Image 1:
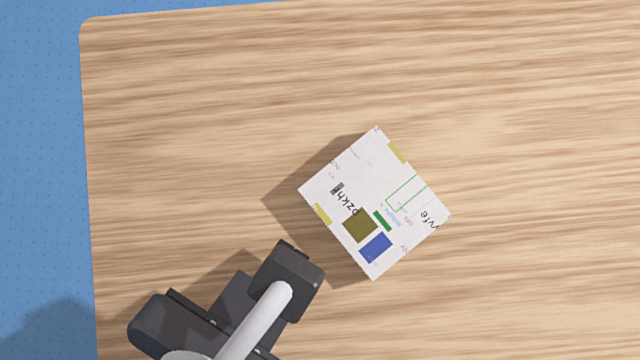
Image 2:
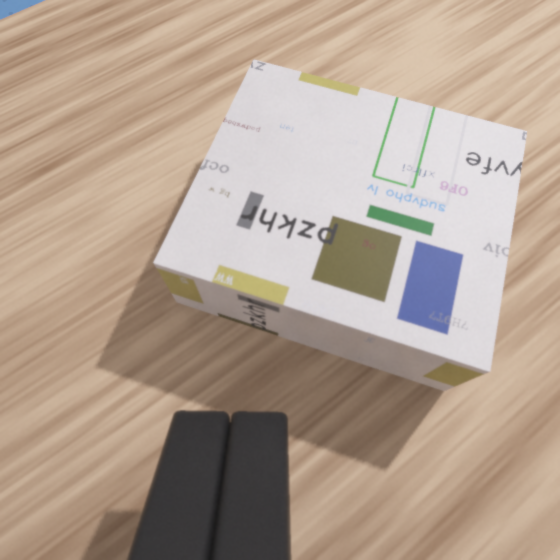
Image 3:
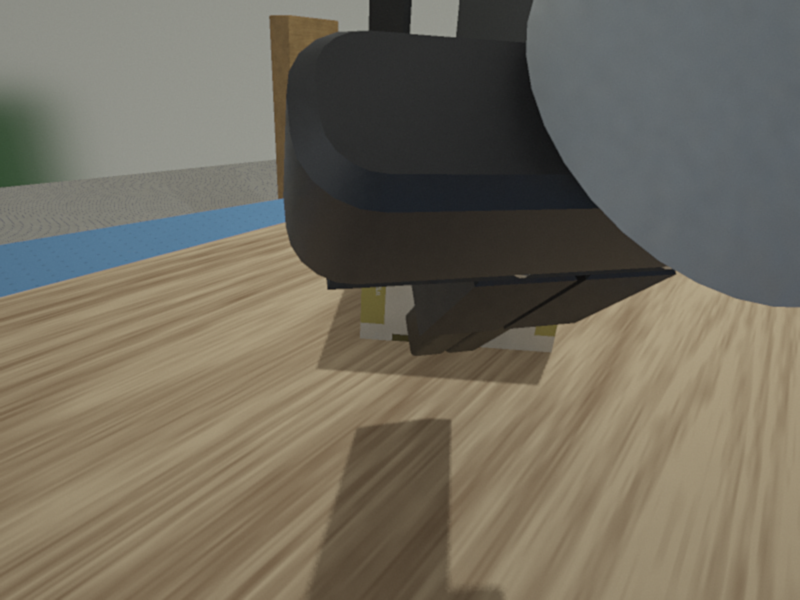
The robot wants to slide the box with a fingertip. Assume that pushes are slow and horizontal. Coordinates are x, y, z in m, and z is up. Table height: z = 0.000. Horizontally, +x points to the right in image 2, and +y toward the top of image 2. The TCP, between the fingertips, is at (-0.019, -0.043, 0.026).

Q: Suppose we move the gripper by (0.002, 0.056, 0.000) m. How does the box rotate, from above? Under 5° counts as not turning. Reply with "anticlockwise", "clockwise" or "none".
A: clockwise

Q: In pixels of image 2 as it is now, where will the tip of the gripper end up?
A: (246, 233)
